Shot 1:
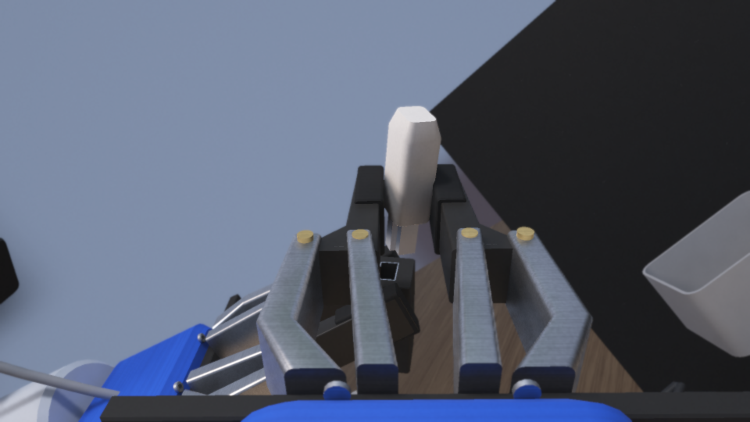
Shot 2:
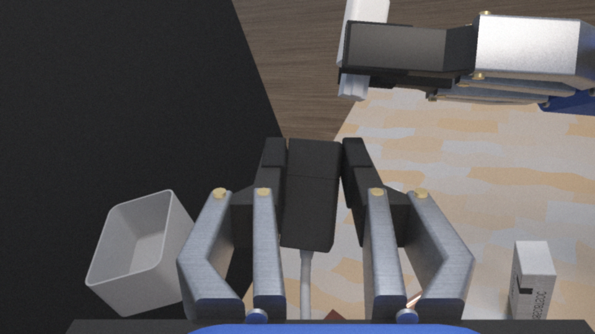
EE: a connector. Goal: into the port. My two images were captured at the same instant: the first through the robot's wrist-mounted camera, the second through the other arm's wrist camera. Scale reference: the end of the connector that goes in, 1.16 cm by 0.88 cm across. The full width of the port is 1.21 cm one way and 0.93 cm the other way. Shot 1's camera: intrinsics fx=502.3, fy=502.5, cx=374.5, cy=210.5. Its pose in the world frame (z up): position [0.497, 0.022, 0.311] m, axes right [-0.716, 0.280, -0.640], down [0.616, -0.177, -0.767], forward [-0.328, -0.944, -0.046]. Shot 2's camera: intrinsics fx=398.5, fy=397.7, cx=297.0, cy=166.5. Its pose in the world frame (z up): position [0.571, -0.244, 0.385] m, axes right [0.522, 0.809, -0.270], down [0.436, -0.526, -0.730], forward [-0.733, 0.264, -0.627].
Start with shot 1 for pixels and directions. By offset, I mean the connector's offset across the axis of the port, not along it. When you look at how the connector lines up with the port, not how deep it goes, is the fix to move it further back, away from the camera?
Yes

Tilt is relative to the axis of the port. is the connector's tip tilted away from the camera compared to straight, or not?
yes

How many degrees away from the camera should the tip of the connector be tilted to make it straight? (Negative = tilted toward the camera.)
-4°

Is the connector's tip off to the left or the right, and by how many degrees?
The left, 5°

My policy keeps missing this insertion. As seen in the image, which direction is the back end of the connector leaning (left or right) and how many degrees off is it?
Right, 5 degrees

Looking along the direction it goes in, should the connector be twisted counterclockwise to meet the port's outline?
No.

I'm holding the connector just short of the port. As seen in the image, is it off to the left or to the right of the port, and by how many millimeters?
To the right, 5.4 mm

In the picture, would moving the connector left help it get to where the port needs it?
Yes
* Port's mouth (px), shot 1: x=387, y=270
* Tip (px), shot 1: x=401, y=245
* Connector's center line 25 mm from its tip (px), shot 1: x=407, y=188
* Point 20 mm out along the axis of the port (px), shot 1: x=387, y=230
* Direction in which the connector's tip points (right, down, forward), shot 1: [-0.07, 0.84, 0.54]
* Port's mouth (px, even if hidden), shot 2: x=317, y=141
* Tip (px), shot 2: x=351, y=98
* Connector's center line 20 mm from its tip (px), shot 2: x=358, y=56
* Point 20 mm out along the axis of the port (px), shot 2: x=321, y=97
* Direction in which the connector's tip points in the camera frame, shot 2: [-0.17, 0.98, -0.07]
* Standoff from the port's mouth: 21.5 mm
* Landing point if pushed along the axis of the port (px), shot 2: x=347, y=144
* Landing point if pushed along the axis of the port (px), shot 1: x=401, y=291
